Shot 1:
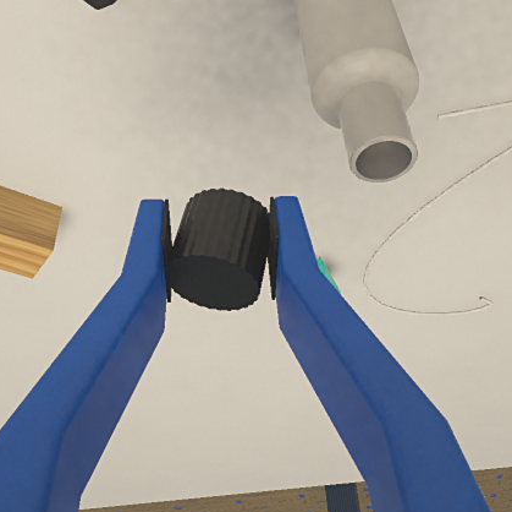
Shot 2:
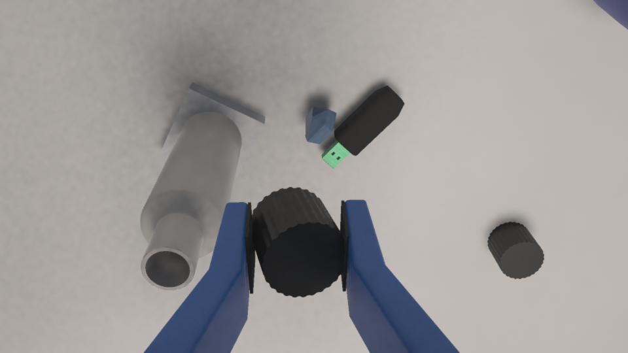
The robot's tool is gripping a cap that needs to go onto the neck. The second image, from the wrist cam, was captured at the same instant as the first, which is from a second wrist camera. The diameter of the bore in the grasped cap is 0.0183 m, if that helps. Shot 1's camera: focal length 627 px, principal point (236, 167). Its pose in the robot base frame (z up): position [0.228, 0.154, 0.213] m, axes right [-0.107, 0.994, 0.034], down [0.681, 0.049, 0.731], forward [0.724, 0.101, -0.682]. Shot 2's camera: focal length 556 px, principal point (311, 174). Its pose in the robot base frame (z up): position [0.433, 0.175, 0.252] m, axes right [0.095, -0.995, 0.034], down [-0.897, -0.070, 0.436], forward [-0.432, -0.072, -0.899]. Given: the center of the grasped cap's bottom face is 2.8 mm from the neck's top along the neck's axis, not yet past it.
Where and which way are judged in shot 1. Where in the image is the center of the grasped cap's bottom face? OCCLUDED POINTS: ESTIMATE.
(229, 218)
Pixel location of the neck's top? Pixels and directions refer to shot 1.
(383, 160)
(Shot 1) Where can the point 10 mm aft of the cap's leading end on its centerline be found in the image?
(220, 250)
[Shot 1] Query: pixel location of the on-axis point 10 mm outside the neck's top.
(392, 192)
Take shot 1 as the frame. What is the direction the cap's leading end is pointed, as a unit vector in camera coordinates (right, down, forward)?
[0.20, -0.72, 0.67]
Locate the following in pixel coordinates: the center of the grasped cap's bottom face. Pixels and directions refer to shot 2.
(288, 222)
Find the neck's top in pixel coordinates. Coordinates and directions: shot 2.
(167, 269)
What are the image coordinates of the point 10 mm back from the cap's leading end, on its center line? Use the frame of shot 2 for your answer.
(296, 240)
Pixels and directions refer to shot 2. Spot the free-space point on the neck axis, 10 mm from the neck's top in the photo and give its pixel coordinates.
(160, 290)
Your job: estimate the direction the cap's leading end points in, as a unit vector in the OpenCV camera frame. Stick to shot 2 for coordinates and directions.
[-0.26, -0.42, 0.87]
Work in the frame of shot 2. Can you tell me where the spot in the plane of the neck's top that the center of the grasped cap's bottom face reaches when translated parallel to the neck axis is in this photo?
(288, 217)
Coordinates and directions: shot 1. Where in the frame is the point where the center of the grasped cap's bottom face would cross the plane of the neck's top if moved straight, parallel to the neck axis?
(228, 209)
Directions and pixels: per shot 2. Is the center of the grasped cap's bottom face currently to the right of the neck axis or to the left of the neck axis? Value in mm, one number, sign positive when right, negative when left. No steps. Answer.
+32.1
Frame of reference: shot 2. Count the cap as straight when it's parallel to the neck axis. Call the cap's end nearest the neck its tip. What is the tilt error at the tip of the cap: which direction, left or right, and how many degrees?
Left, 13°
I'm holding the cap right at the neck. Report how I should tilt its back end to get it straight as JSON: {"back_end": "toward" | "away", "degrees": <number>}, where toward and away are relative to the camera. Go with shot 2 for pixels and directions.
{"back_end": "away", "degrees": 3}
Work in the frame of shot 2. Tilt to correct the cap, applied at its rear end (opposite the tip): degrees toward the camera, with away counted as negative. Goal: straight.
-3°
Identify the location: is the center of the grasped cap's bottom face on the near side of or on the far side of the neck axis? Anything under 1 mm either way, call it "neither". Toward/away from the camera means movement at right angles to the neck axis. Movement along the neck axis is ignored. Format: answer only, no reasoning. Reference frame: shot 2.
Near side
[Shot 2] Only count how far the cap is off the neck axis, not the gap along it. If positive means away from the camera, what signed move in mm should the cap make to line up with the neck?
+25.0 mm
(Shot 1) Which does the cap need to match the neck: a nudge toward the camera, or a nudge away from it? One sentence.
It needs a nudge toward the camera.
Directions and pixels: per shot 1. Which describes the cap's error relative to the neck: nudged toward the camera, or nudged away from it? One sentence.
It's nudged away from the camera.
